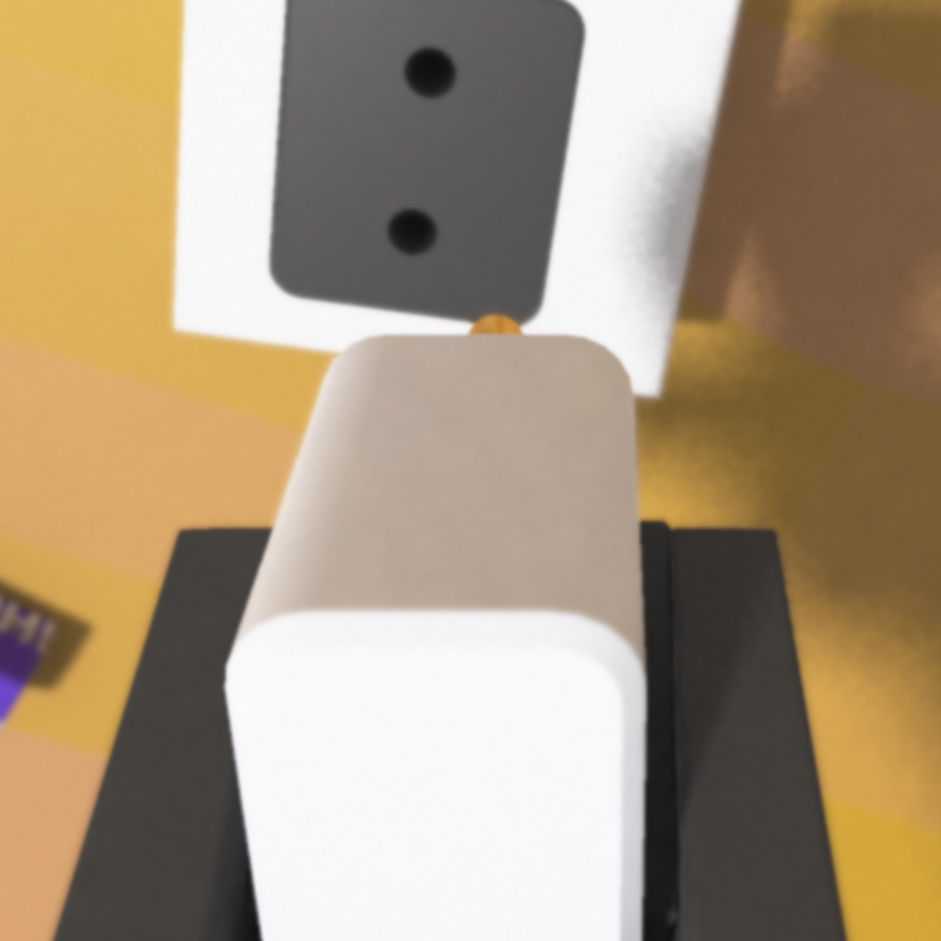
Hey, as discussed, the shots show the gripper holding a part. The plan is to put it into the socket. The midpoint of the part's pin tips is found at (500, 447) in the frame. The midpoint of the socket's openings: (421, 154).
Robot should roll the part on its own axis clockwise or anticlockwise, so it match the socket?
clockwise
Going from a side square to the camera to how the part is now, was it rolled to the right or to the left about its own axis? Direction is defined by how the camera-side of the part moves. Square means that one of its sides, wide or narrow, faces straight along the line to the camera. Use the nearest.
Left
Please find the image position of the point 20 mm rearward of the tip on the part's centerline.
(482, 605)
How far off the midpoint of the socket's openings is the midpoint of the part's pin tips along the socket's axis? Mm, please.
59.6 mm
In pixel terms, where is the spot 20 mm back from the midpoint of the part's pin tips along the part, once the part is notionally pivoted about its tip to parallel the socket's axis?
(482, 605)
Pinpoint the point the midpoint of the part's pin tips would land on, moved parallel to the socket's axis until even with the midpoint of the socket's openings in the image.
(531, 171)
